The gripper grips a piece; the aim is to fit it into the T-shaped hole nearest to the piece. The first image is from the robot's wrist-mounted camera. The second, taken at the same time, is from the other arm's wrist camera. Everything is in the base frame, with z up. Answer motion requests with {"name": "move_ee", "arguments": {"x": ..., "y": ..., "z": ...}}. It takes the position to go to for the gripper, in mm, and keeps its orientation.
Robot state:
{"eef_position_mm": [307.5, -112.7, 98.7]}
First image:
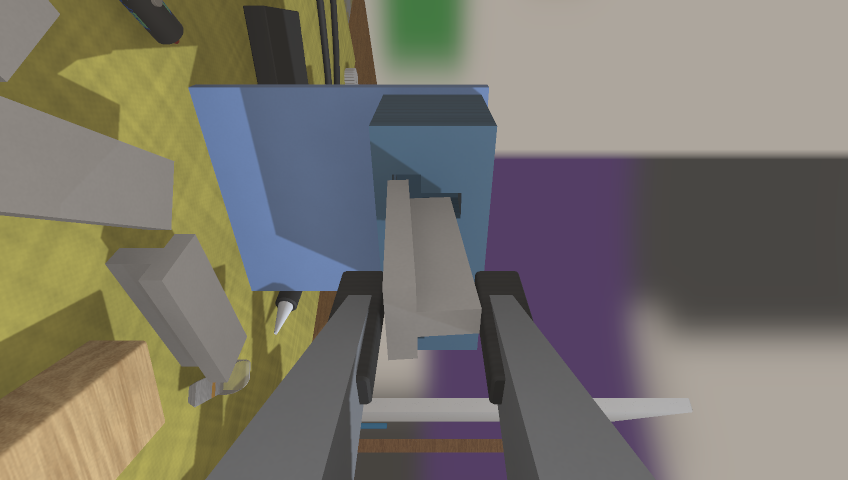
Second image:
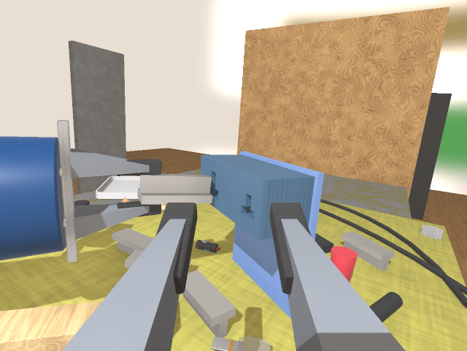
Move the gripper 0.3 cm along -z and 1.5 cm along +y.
{"name": "move_ee", "arguments": {"x": 307.5, "y": -97.7, "z": 95.7}}
